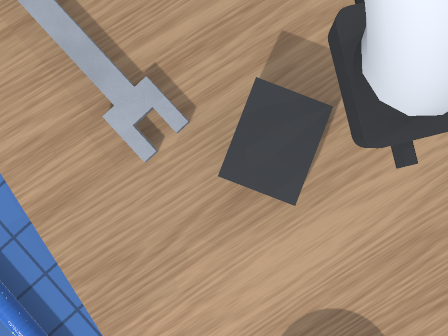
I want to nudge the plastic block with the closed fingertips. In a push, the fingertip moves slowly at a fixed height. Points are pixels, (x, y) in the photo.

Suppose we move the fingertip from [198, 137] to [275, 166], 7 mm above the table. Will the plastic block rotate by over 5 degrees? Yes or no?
Yes
